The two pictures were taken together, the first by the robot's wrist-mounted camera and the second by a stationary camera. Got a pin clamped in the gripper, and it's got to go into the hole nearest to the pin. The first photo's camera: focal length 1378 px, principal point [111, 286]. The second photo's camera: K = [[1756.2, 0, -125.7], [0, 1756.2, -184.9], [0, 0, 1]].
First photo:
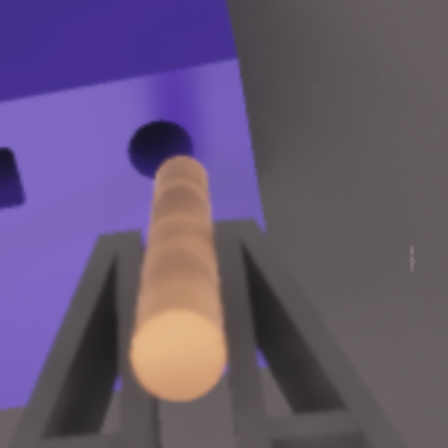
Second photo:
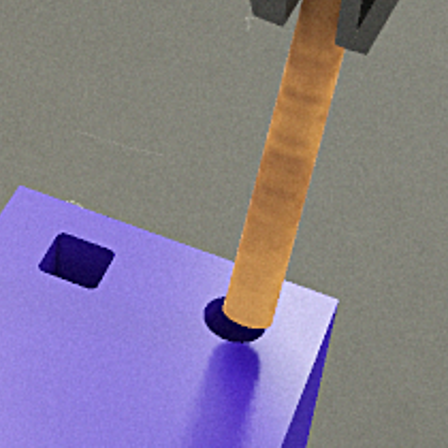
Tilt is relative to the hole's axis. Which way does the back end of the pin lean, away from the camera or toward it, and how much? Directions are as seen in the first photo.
Toward the camera, 19 degrees.
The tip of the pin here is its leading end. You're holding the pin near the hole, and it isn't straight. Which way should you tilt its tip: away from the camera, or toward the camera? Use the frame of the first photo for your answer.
toward
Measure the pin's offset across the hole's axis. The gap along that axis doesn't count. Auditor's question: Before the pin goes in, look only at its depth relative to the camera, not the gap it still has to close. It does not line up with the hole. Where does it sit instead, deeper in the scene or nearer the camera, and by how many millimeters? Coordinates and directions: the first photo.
Deeper in the scene, 2 mm
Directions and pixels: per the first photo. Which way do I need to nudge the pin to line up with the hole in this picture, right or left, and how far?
Left, 2 mm
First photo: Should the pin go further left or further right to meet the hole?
left
